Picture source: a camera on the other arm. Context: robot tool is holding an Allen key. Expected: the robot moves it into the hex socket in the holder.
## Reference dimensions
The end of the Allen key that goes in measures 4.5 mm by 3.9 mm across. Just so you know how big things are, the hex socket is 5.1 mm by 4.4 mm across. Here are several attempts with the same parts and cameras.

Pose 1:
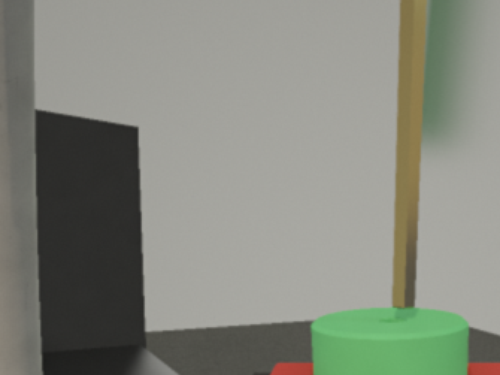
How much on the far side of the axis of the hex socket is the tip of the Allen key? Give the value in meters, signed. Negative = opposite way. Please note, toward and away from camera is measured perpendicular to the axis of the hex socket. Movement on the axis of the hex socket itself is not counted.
-0.0009

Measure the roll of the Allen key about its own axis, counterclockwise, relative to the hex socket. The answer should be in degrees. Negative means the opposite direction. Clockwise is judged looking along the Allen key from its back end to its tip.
-2

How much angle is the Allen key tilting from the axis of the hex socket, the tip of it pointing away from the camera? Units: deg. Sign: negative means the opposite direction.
1

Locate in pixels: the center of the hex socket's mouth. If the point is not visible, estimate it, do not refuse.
(392, 320)

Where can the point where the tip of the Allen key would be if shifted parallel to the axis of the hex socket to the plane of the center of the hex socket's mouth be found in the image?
(403, 320)

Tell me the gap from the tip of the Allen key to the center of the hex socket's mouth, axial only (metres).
0.0024 m

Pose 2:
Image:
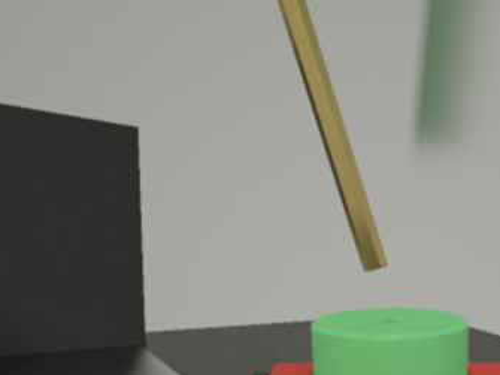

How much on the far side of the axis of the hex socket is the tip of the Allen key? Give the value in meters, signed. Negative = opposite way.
0.0023

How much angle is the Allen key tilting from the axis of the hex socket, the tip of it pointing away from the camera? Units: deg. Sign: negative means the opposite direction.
-6

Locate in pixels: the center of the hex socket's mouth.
(392, 320)

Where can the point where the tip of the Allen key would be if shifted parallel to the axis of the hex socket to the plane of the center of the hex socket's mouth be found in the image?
(377, 317)

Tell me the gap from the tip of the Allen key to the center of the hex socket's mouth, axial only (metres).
0.0086 m

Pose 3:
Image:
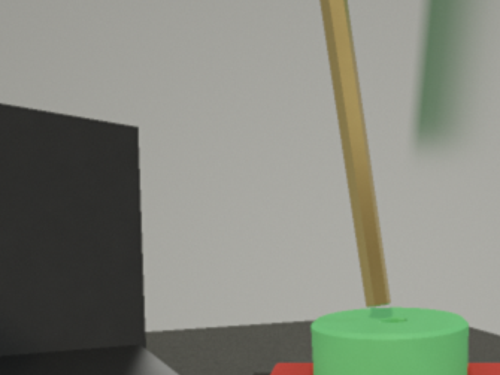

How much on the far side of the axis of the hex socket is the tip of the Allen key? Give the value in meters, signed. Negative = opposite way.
-0.0011

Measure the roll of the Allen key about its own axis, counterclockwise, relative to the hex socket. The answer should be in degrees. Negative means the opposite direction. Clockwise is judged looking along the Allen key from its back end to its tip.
-20

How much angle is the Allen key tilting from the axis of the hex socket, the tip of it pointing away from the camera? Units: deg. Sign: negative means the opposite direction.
-6

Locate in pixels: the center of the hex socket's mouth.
(392, 320)

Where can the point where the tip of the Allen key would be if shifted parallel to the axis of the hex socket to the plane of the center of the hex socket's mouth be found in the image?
(379, 321)

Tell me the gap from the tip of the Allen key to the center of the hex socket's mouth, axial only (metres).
0.0027 m

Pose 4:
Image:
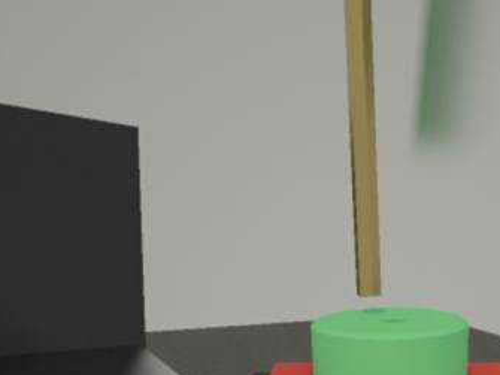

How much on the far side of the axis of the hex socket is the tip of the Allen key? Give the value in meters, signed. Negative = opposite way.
0.0012

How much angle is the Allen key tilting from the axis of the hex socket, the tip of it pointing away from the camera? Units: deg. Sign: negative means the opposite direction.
-3

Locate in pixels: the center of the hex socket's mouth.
(392, 320)

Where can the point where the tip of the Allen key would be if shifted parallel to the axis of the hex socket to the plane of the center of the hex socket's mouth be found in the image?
(369, 319)

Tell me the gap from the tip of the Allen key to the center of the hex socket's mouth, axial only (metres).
0.0041 m

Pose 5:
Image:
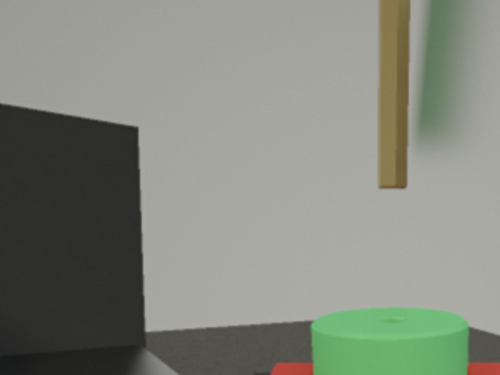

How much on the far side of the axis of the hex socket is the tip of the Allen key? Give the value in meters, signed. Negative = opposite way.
-0.0116

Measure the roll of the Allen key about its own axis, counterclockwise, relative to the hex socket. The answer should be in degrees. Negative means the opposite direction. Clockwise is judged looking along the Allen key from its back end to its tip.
6

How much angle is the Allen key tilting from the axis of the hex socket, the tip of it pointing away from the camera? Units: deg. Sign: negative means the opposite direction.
0

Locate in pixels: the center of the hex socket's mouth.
(392, 320)

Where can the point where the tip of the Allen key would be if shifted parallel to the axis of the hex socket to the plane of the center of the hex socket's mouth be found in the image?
(393, 333)

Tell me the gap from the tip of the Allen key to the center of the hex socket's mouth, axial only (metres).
0.0211 m

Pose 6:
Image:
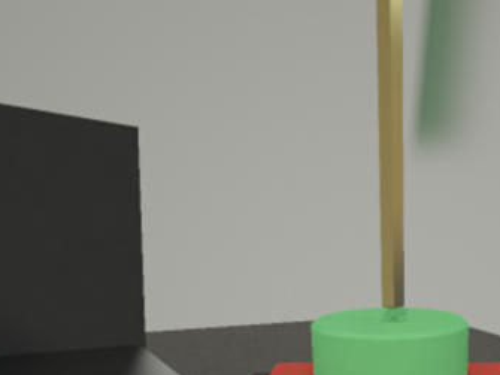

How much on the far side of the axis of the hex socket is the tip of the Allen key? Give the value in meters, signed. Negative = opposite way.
0.0000

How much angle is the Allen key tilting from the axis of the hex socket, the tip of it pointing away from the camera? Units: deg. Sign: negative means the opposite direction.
0

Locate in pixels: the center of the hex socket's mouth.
(392, 320)

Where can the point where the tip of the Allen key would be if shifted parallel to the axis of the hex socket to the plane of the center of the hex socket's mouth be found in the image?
(392, 320)

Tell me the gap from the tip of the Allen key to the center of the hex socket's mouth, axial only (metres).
0.0023 m

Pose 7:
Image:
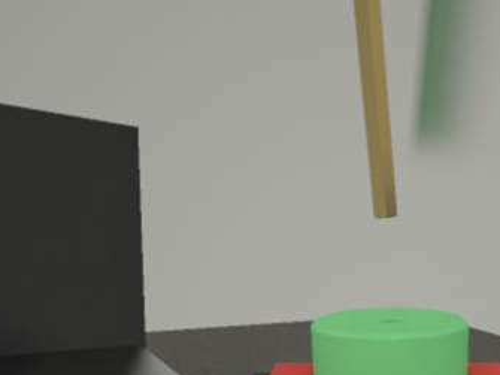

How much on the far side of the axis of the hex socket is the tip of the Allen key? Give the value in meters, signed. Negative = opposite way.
0.0004

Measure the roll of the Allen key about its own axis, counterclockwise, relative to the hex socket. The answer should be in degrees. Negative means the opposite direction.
0

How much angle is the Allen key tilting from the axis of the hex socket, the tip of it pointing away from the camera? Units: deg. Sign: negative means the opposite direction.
7

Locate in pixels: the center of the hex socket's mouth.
(392, 320)

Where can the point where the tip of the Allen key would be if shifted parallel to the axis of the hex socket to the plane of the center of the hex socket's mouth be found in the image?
(387, 319)

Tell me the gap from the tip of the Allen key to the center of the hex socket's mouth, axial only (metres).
0.0174 m

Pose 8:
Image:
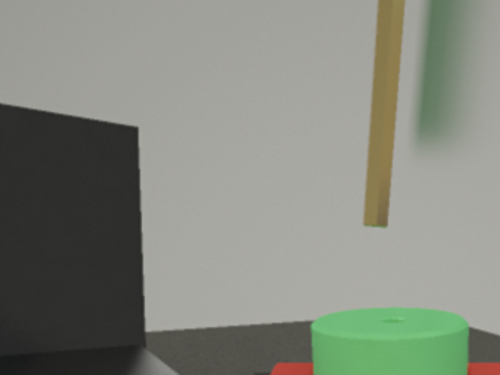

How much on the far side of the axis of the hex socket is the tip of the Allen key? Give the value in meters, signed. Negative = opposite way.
-0.0028

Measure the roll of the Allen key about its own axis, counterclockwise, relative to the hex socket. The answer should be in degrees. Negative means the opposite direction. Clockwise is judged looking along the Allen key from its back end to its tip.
3

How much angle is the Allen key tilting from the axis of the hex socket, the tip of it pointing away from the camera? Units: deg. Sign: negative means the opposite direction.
-1

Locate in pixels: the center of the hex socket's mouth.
(392, 320)

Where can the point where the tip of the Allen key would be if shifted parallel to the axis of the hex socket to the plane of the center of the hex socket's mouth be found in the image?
(376, 323)

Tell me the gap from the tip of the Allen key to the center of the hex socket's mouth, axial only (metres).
0.0159 m
